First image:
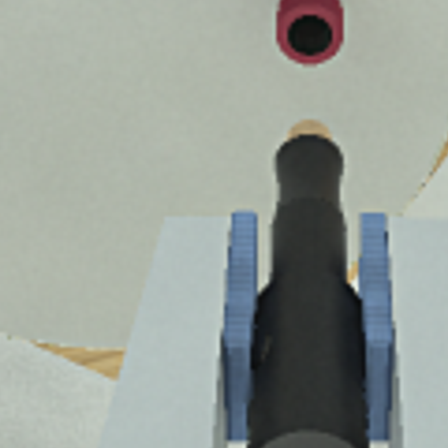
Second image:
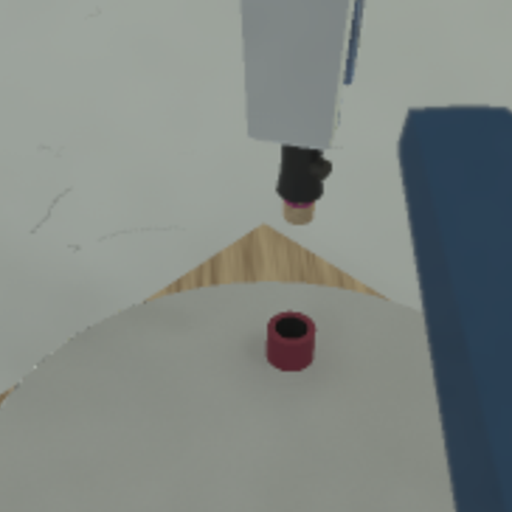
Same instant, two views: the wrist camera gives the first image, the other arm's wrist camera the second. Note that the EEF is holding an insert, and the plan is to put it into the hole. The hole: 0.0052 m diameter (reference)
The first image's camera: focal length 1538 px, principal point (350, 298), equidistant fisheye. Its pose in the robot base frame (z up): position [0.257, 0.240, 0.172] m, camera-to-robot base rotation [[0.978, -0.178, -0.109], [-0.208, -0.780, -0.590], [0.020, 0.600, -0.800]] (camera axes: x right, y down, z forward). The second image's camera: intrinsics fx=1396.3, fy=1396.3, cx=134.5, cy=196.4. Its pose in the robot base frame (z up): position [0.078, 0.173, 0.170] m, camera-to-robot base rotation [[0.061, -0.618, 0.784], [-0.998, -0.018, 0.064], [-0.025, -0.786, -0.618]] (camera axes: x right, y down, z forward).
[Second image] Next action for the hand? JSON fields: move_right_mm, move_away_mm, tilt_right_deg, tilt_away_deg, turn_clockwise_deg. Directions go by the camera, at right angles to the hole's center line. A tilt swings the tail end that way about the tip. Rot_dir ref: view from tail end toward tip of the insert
{"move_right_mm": 0.0, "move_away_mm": 0.0, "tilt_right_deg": 0, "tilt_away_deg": 0, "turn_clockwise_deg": 0}
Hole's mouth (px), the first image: (309, 35)
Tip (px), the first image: (309, 138)
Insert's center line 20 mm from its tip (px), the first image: (308, 253)
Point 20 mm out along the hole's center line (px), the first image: (309, 125)
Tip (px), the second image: (298, 216)
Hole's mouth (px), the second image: (291, 327)
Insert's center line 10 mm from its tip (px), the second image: (301, 161)
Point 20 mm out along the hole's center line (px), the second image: (297, 229)
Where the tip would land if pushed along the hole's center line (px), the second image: (291, 327)
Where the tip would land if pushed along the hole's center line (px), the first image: (309, 35)
